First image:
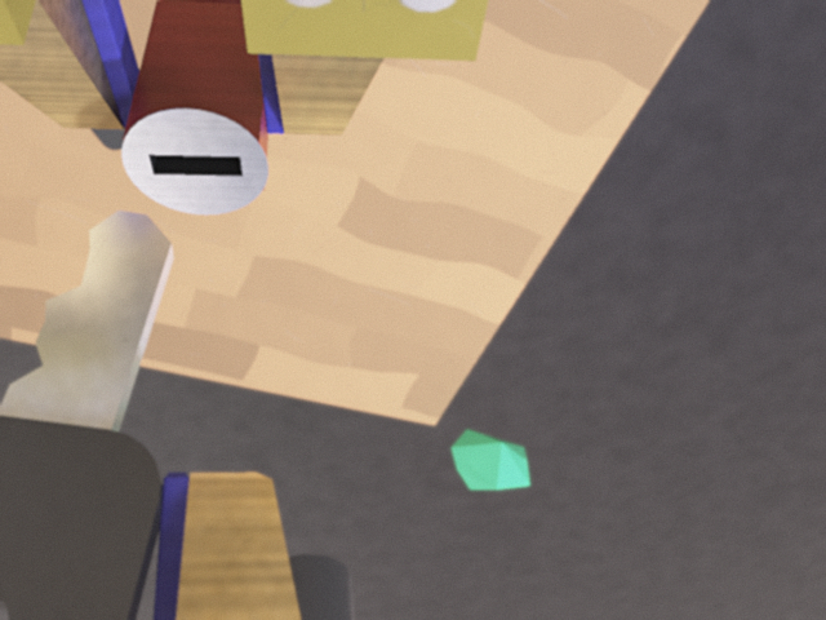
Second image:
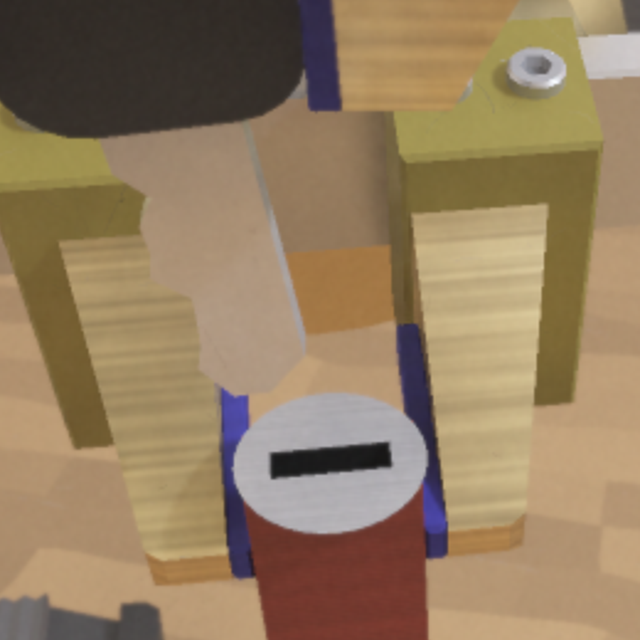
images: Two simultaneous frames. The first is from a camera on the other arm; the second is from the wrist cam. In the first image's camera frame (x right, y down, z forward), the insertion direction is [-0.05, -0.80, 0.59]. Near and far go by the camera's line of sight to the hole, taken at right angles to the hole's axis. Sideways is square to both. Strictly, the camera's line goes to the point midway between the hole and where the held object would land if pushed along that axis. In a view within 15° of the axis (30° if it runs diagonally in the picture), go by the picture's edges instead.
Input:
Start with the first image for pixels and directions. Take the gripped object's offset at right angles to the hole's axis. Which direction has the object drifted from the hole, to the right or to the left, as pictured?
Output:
It has drifted to the left.

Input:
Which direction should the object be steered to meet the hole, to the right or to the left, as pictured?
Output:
It should be steered to the right.

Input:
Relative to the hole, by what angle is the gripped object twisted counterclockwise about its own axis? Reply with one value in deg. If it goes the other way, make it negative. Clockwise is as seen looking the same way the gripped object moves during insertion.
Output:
-5

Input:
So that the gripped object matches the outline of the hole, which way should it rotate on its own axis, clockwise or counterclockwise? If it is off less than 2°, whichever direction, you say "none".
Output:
counterclockwise

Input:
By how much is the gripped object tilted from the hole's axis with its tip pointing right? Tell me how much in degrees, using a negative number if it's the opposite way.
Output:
+6
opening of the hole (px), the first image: (196, 165)
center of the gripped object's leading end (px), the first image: (134, 220)
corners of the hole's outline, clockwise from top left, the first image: (148, 154), (240, 156), (243, 176), (153, 174)
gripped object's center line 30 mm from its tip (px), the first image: (24, 516)
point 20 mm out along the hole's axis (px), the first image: (172, 321)
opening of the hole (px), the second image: (330, 460)
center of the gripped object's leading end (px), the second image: (253, 382)
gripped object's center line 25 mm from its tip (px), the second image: (160, 85)
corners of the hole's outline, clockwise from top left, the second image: (268, 453), (389, 441), (392, 467), (270, 479)
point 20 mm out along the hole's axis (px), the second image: (309, 253)
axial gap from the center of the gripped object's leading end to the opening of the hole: 8.3 mm
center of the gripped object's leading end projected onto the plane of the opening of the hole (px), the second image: (264, 462)
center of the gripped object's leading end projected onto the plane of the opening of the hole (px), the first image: (146, 161)
